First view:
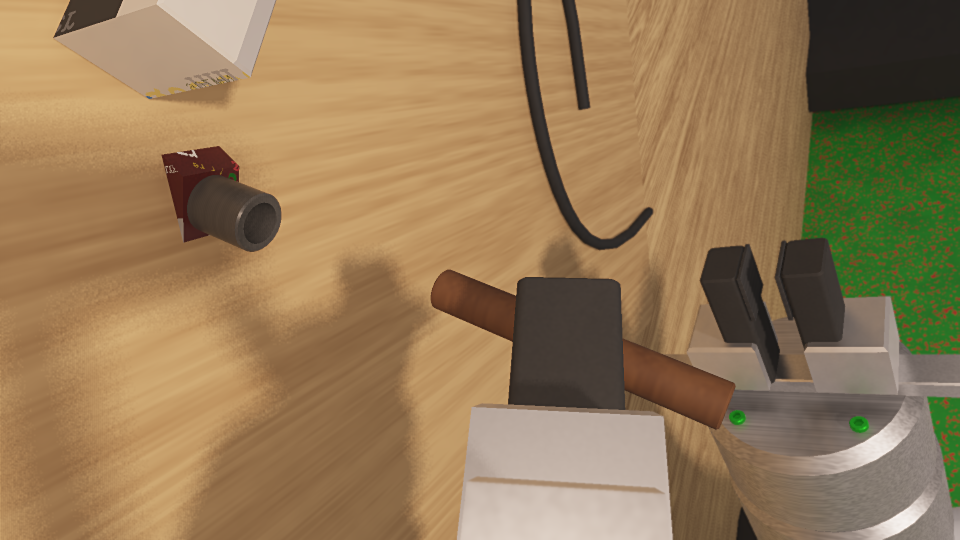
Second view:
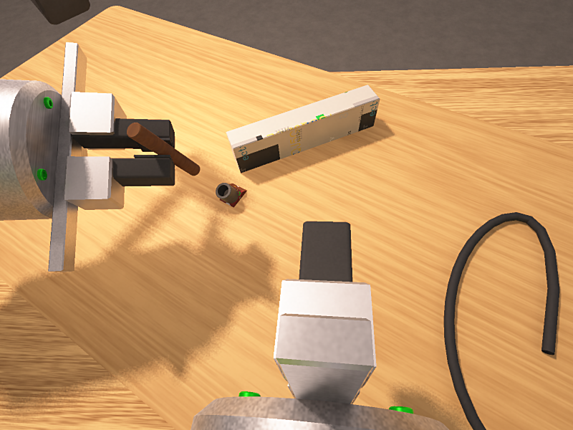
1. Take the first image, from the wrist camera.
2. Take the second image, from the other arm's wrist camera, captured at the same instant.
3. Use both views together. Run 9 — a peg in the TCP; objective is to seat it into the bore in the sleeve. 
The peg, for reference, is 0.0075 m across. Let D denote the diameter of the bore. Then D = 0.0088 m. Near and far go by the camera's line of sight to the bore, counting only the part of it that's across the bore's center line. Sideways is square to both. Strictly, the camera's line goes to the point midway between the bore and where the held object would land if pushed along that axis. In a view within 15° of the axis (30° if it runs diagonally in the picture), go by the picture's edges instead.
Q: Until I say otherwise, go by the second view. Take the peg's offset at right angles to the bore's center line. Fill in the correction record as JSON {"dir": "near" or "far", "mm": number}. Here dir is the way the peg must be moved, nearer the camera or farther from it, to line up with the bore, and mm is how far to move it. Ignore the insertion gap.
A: {"dir": "far", "mm": 2}
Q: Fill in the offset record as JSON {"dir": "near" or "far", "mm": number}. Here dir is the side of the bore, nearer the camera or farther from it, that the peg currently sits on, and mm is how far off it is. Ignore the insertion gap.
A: {"dir": "near", "mm": 2}
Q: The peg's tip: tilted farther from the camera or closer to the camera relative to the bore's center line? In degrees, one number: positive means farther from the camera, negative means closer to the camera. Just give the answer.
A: -1
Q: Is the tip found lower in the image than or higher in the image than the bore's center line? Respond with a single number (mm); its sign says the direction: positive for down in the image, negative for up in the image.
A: -1
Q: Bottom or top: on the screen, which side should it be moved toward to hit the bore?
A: bottom
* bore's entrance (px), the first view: (260, 223)
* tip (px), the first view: (441, 288)
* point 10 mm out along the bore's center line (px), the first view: (297, 238)
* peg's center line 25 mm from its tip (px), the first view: (567, 340)
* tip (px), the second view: (194, 170)
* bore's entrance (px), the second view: (223, 190)
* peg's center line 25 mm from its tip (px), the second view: (169, 153)
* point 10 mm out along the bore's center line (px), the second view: (216, 186)
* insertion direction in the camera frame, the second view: [0.24, 0.21, 0.95]
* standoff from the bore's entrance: 43 mm
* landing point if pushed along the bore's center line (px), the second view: (225, 190)
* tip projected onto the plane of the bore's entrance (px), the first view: (266, 217)
